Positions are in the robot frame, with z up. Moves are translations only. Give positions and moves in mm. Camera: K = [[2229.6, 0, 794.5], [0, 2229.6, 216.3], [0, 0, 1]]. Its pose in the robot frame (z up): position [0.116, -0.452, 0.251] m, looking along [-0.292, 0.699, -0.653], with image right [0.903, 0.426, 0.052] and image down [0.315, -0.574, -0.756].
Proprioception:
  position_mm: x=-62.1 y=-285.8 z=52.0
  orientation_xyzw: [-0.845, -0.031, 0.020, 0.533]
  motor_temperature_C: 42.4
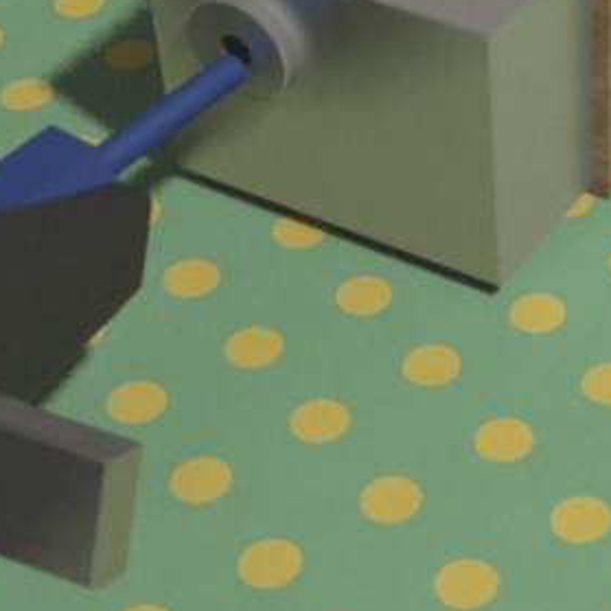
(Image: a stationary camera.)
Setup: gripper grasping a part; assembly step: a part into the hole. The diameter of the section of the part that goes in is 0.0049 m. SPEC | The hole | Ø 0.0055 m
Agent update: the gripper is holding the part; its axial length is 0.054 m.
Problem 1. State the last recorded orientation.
[-0.845, -0.031, 0.020, 0.533]
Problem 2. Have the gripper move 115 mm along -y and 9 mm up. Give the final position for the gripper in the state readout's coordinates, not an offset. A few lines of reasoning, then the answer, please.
Now at x=-62.1 y=-285.8 z=52.0
Move by x=0.0 y=-115.0 z=9.0
x: -62.1 + 0.0 = -62.1
y: -285.8 - 115.0 = -400.8
z: 52.0 + 9.0 = 61.0
Final answer: x=-62.1 y=-400.8 z=61.0
